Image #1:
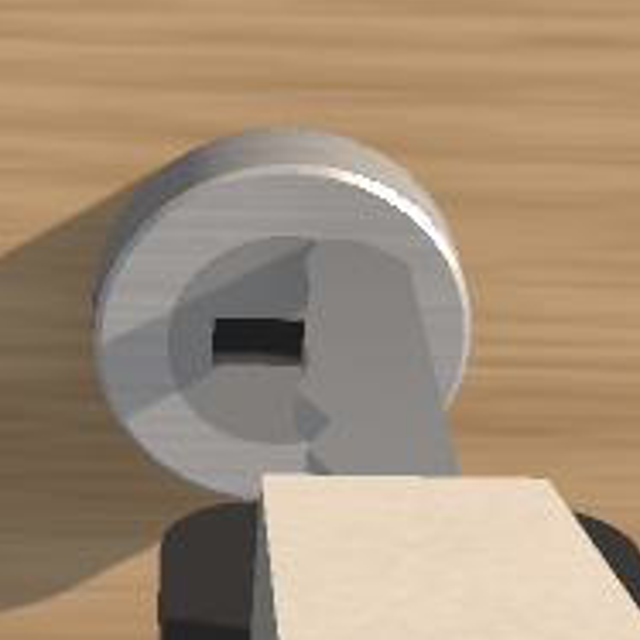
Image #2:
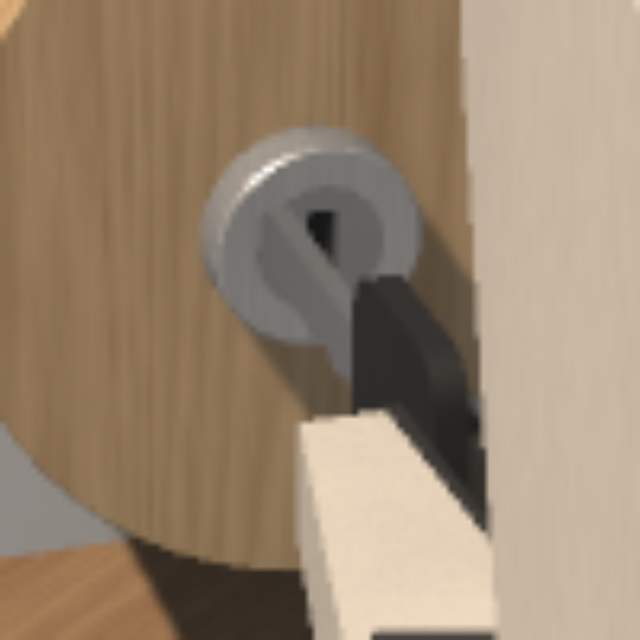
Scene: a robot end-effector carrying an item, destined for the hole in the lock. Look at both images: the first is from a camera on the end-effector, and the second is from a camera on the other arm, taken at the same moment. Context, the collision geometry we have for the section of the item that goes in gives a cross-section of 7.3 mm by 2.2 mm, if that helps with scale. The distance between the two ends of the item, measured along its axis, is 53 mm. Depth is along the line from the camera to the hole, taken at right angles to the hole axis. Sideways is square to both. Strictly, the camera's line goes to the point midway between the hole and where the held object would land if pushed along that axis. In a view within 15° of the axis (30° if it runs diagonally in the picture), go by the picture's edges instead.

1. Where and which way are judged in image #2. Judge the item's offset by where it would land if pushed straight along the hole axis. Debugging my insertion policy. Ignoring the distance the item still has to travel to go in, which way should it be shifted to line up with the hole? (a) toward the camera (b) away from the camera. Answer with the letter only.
b

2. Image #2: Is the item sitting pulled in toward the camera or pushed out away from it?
Pulled in toward the camera, 5.3 mm.

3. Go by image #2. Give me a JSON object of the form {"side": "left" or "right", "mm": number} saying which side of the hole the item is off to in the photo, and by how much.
{"side": "left", "mm": 3.0}

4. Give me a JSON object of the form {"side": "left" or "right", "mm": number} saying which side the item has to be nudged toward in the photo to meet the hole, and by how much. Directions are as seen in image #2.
{"side": "right", "mm": 3.0}
